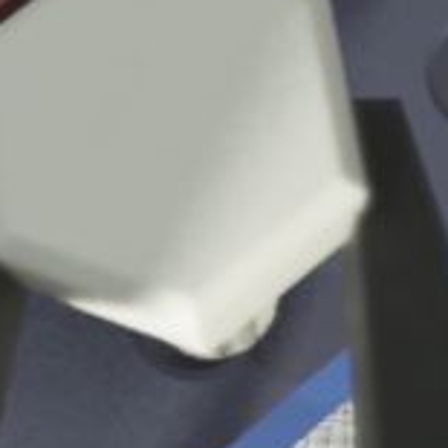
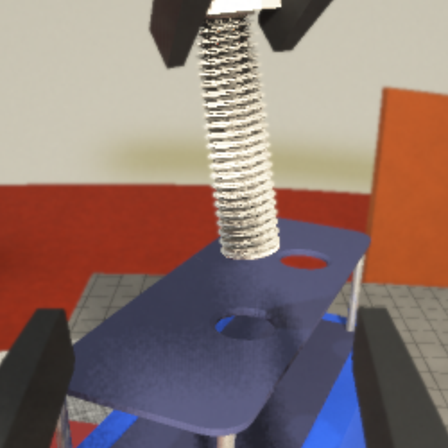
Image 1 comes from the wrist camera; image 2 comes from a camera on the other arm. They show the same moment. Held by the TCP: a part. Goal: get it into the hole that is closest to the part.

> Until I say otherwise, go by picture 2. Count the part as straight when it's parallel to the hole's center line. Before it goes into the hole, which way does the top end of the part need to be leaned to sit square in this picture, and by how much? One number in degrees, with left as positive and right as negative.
-9.2°
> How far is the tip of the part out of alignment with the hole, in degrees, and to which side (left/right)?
9.2 degrees, right
